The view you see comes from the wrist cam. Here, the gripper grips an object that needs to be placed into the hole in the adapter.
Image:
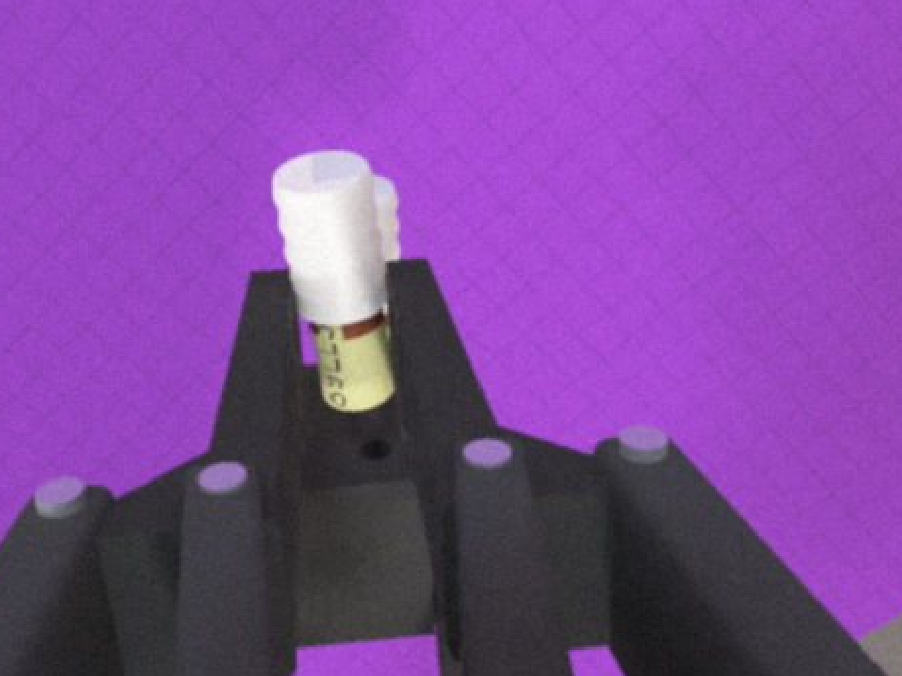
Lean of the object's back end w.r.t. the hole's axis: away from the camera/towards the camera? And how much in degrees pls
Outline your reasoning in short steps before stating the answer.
Tip at (365, 425)
30 mm back along its center line: (338, 271)
If it were straight, that would be at (353, 265)
The difference has a component of 4.5 px towards the camera
At about 3.22 px/mm, that's 4.5 / 3.22 = 1.4 mm
Its back end leans asin(1.4 / 30) = 3° that way, so its tip points away from the camera
=> towards, 3°

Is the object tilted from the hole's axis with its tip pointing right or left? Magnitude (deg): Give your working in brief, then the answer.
Tip at (365, 425)
30 mm back along its center line: (338, 271)
If it were straight, that would be at (353, 265)
The difference has a component of 15.4 px left
At about 6.76 px/mm, that's 15.4 / 6.76 = 2.3 mm
Its back end leans asin(2.3 / 30) = 4° that way, so its tip points right
=> right, 4°

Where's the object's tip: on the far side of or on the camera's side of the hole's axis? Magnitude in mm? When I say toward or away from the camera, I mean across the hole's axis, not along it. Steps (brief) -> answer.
Tip at (365, 425), hole at (376, 449)
Gap along the axis ≈ 6.8 mm
Pushed straight in, it lands at (367, 458)
Its miss has a component of 7.6 px towards the camera
Scale that way ≈ 3.77 px/mm
Offset = 7.6 / 3.77 = 2.0 mm
=> camera's side, 2.0 mm
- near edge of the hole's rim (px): (376, 460)
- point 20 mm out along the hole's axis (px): (369, 351)
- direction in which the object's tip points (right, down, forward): [0.11, 0.82, 0.56]
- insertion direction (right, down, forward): [0.04, 0.85, 0.52]
